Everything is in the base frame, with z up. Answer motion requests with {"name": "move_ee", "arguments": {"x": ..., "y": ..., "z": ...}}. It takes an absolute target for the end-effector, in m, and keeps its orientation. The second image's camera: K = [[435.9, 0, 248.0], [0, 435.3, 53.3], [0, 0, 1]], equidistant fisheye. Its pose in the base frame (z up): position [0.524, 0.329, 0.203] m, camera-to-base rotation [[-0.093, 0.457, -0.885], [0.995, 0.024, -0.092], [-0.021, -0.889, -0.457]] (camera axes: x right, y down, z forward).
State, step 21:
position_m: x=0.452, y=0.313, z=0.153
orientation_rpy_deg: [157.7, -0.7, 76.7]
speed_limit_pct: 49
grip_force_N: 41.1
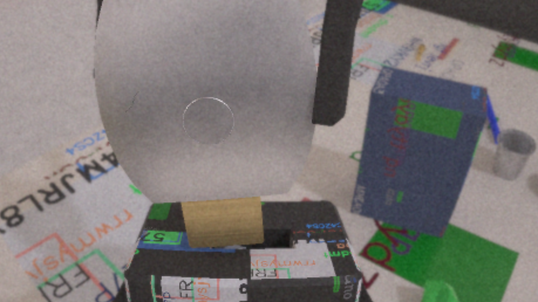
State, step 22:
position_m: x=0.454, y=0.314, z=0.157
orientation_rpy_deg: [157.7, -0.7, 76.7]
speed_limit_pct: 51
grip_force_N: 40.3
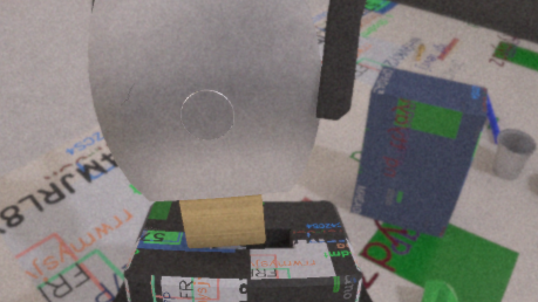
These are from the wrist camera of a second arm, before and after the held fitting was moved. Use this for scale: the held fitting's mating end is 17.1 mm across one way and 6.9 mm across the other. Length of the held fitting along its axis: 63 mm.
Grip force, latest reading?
40.3 N

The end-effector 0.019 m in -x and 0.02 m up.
{"name": "move_ee", "arguments": {"x": 0.435, "y": 0.314, "z": 0.177}}
